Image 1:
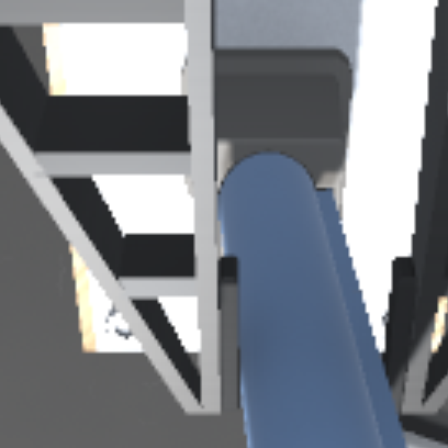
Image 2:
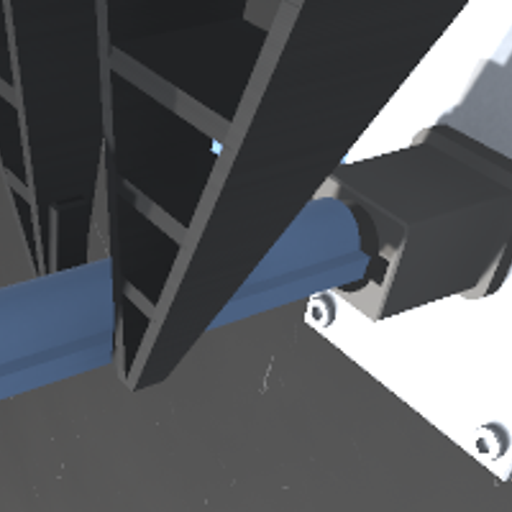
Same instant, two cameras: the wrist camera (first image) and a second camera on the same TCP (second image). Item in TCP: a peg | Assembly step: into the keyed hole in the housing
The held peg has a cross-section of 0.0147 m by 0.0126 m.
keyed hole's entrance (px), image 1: [267, 203]
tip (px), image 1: [267, 204]
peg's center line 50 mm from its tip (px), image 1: [307, 415]
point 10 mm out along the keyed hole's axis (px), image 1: [268, 241]
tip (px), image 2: [328, 241]
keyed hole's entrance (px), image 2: [347, 247]
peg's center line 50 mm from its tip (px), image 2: [51, 327]
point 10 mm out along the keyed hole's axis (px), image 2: [295, 263]
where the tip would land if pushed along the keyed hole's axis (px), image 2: [349, 235]
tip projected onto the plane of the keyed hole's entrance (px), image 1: [266, 189]
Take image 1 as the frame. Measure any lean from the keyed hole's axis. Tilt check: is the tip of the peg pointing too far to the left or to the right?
left
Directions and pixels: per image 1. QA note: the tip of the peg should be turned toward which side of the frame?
Right
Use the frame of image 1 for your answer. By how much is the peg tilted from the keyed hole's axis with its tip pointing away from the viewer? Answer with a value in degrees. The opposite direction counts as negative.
3
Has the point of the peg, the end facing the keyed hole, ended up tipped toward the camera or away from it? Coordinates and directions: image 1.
Away from it
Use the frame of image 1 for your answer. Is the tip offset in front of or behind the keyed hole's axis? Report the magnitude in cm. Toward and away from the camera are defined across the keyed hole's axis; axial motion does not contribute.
in front, 0.19 cm
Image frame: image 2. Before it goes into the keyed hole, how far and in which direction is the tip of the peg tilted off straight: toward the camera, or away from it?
5° away from the camera
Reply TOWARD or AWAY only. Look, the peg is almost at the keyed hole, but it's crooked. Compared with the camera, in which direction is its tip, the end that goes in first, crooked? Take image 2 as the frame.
AWAY
